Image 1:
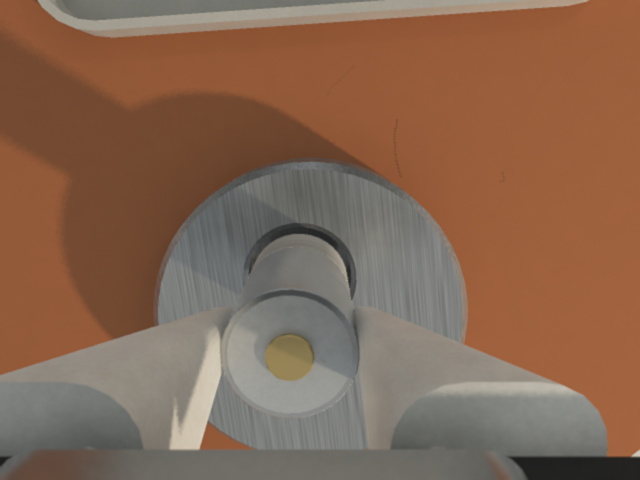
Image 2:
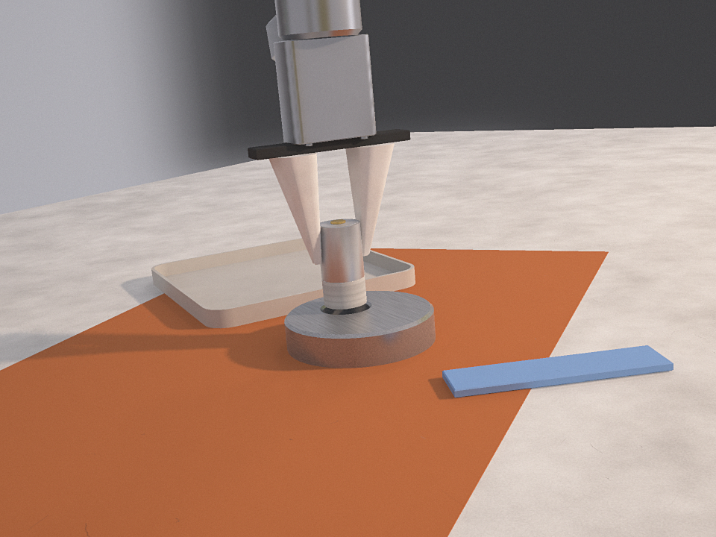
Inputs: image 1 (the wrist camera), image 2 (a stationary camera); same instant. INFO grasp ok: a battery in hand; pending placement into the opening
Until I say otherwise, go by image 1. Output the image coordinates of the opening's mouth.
(299, 278)
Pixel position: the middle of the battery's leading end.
(299, 280)
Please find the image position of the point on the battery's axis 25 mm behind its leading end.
(295, 310)
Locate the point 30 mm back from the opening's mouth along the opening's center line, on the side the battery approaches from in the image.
(295, 316)
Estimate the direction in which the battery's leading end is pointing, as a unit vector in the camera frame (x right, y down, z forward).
[0.00, -0.21, 0.98]
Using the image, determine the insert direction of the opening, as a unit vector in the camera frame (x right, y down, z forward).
[0.00, -0.21, 0.98]
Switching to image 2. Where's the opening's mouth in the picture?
(346, 306)
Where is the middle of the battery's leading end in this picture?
(345, 303)
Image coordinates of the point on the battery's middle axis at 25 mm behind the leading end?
(341, 263)
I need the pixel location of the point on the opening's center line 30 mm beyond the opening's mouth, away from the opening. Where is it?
(341, 259)
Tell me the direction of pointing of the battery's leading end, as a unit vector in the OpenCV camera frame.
[0.09, 0.97, 0.24]
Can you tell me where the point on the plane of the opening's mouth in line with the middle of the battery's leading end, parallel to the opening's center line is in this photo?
(345, 306)
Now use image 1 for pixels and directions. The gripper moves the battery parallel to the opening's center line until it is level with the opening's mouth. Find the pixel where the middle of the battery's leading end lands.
(299, 277)
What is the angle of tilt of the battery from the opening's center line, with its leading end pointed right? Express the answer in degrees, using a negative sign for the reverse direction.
0
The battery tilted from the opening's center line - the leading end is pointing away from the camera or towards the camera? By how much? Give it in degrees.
0°
